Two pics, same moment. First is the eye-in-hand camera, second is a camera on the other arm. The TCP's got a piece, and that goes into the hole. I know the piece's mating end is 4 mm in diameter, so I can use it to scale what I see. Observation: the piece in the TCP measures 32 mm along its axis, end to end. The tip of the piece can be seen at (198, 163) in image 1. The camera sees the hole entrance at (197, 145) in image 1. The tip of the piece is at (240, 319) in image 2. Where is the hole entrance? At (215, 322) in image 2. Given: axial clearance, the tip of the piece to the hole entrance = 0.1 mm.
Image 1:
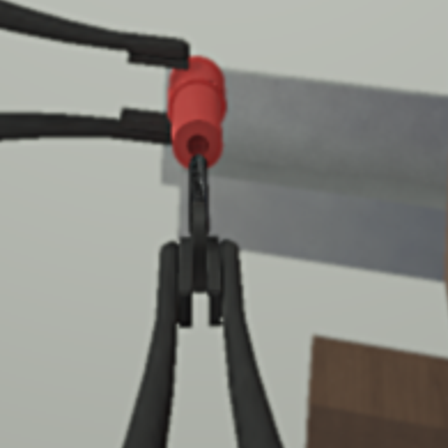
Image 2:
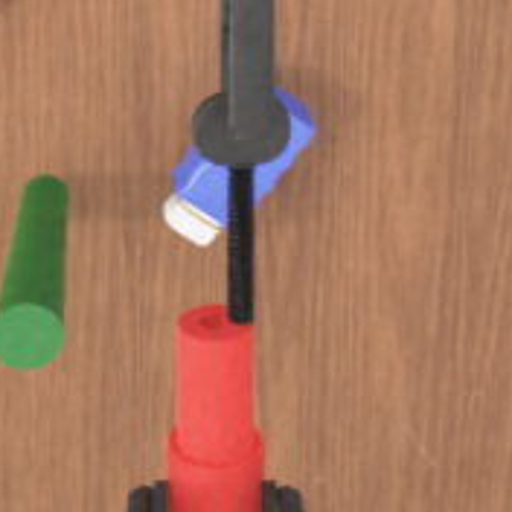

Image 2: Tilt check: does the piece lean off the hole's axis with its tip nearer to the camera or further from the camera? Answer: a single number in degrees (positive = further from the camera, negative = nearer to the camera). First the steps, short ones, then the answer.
Tip at (240, 319)
20 mm back along its center line: (241, 177)
If it were straight, that would be at (241, 177)
The difference has a component of 0.0 px nearer to the camera
At about 2.54 px/mm, that's 0.0 / 2.54 = 0.0 mm
Its tail end leans asin(0.0 / 20) = 0° that way
Answer: 0
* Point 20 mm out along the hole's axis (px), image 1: (198, 202)
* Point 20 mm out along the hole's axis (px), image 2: (215, 180)
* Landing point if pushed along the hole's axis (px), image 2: (240, 320)
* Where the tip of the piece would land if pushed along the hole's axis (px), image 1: (198, 162)
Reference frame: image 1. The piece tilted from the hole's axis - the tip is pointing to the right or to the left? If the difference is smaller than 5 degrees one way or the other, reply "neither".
neither
